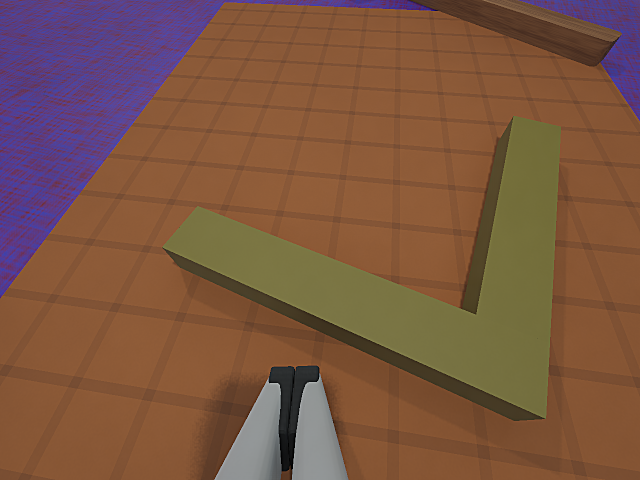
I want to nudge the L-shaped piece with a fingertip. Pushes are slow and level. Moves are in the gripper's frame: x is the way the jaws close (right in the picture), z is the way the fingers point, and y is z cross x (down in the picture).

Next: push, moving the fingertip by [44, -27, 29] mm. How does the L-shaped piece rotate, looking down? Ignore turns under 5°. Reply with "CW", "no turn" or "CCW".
no turn

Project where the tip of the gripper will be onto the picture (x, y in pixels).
[404, 276]

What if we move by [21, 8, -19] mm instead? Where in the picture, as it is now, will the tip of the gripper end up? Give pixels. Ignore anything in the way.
[362, 450]

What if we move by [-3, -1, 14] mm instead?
[290, 353]

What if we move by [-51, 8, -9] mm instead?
[137, 426]
